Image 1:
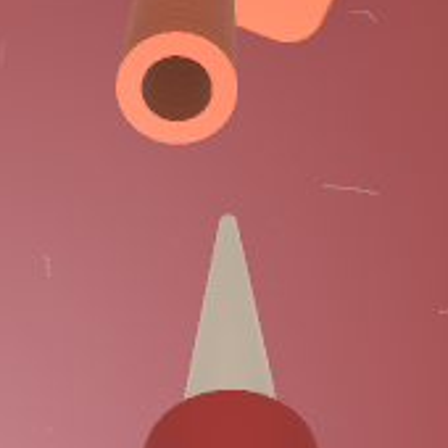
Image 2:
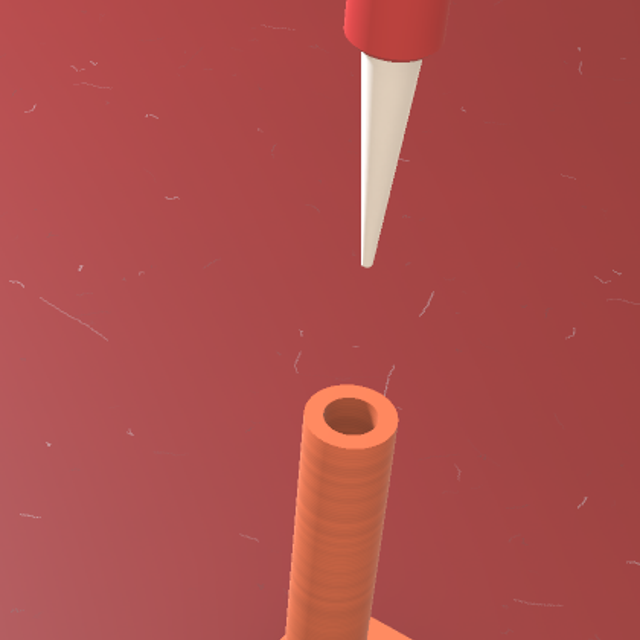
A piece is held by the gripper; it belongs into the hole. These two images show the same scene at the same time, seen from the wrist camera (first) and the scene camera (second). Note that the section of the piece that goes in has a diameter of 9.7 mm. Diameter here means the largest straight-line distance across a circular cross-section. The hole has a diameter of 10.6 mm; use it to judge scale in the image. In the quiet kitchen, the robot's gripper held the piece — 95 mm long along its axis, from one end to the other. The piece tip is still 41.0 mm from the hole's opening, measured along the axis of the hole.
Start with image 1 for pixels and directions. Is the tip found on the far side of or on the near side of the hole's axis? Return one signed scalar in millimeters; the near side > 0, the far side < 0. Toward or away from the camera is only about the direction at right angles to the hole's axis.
0.9
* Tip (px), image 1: (228, 221)
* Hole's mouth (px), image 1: (176, 88)
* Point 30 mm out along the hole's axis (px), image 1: (168, 183)
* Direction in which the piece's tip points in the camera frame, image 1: [0.00, -0.34, 0.94]
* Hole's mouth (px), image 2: (351, 416)
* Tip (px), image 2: (366, 263)
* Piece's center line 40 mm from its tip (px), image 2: (392, 45)
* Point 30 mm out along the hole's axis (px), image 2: (365, 289)
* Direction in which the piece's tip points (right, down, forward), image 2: [-0.09, 0.66, 0.74]
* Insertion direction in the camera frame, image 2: [-0.08, 0.67, 0.74]
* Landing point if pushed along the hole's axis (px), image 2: (346, 442)
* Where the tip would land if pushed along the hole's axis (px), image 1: (226, 85)
